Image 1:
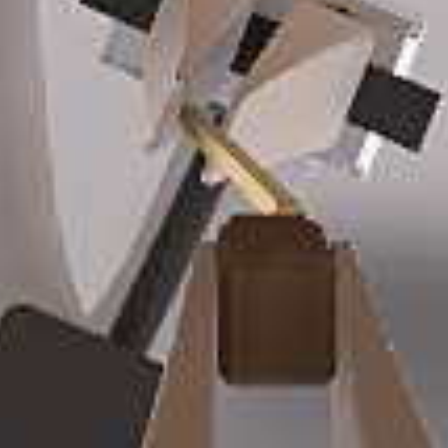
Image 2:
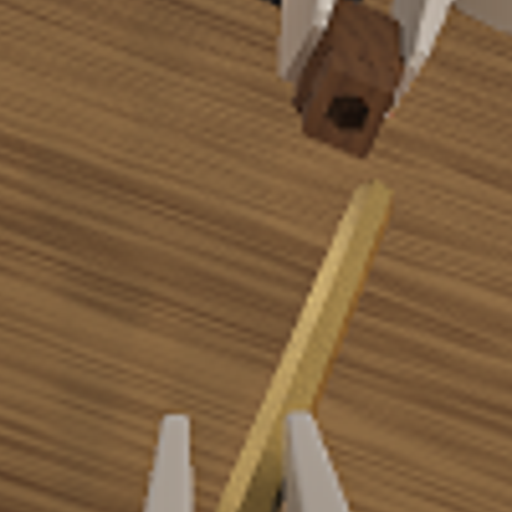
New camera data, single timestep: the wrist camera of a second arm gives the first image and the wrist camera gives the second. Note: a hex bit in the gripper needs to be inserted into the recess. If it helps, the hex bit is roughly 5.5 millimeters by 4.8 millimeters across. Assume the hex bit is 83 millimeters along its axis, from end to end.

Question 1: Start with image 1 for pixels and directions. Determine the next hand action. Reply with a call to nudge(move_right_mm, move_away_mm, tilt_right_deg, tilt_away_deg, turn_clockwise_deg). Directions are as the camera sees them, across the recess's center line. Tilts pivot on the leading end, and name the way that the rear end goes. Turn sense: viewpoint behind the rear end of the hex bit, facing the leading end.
nudge(-3.9, -0.9, 11, 2, 22)
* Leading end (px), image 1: (290,219)
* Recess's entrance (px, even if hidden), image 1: (268,259)
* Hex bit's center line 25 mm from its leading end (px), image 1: (251,180)
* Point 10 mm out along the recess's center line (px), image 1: (265,238)
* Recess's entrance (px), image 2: (347,114)
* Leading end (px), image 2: (375,197)
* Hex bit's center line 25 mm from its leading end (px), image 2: (339,286)
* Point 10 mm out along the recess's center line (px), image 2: (346,147)
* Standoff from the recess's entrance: 21 mm
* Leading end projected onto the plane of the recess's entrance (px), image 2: (374,124)
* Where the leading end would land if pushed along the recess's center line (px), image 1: (299,261)

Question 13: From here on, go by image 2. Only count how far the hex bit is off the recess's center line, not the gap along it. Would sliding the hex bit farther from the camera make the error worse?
Yes

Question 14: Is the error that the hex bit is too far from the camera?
Yes

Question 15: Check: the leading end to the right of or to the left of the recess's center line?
Right

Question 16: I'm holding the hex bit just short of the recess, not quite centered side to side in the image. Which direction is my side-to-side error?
Rightward.
